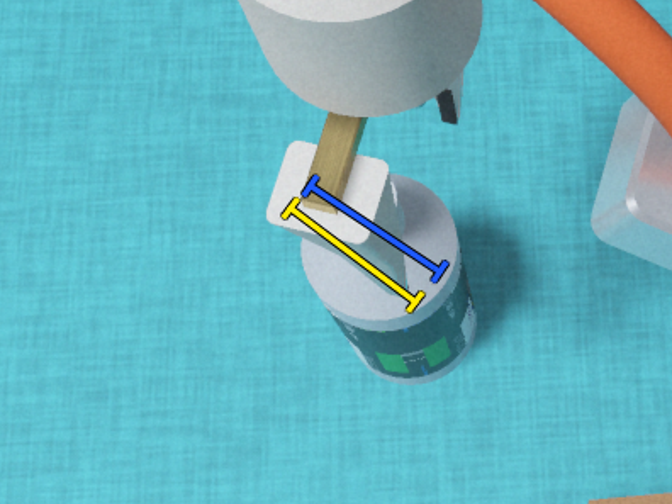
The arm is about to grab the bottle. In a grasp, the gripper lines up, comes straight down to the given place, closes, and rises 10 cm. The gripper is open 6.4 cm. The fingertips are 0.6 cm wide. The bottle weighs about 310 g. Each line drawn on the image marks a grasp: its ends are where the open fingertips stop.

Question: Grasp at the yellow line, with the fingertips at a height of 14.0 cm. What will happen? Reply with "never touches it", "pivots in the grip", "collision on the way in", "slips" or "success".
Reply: slips
